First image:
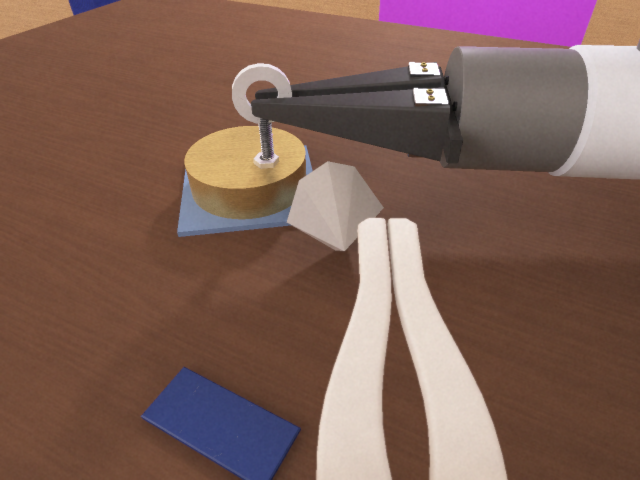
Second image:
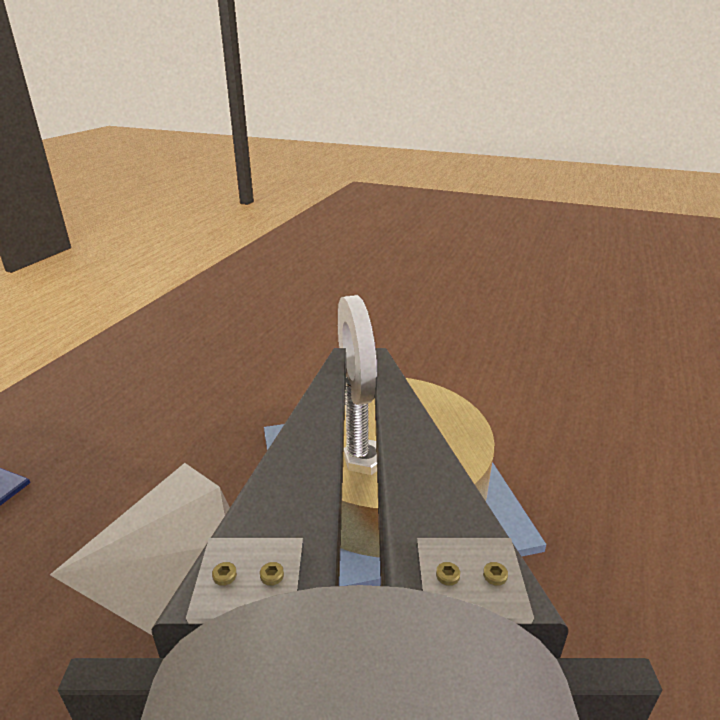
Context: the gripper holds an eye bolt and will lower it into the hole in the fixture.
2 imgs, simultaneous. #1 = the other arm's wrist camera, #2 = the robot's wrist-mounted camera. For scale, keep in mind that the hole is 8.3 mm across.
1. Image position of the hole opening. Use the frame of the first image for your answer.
(266, 157)
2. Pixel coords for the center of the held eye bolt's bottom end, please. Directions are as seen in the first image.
(268, 156)
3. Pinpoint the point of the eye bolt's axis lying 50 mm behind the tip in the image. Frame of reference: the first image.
(260, 79)
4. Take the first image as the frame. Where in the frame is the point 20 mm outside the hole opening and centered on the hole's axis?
(263, 128)
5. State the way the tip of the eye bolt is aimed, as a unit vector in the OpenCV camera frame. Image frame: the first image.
[0.01, 0.74, 0.67]
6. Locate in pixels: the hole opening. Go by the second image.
(365, 451)
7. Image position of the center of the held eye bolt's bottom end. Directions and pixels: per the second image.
(357, 450)
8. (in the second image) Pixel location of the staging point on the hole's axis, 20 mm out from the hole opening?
(365, 406)
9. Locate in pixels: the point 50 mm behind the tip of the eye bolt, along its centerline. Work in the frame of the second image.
(355, 325)
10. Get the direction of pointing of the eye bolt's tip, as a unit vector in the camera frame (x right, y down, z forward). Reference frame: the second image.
[0.01, 0.86, 0.52]
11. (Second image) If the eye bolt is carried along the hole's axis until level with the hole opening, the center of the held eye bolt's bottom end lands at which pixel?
(357, 455)
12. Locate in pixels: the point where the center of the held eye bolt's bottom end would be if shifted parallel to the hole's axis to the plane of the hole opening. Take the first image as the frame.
(268, 159)
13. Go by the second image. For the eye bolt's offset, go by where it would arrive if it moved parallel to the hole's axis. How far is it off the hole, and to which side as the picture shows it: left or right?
2.8 mm to the left
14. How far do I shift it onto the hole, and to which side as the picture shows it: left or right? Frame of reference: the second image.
2.8 mm to the right
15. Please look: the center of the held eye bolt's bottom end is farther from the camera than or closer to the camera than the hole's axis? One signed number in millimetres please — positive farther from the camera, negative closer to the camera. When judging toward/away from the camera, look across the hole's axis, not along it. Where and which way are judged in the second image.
-2.2
